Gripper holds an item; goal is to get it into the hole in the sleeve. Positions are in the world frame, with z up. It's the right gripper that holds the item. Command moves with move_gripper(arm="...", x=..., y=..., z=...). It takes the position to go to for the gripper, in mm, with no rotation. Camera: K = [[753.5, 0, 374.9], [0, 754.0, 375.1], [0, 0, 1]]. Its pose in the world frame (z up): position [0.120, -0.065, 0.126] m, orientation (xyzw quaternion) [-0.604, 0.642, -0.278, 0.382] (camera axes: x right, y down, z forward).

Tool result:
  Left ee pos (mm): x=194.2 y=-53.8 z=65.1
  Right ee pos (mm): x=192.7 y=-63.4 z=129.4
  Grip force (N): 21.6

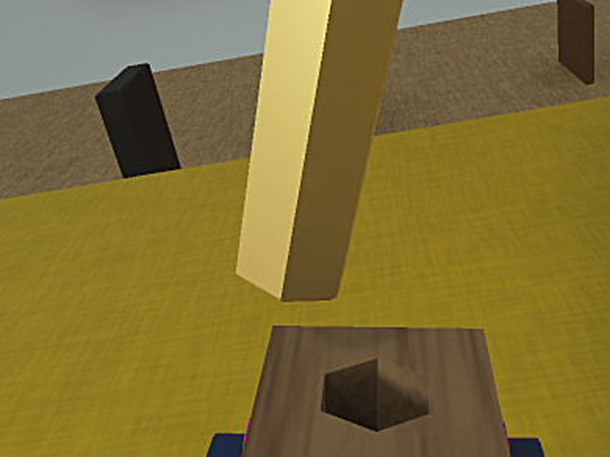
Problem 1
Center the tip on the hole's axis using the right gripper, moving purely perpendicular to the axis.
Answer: move_gripper(arm="right", x=185.5, y=-72.8, z=127.8)
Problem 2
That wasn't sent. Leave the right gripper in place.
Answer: move_gripper(arm="right", x=192.7, y=-63.4, z=129.4)
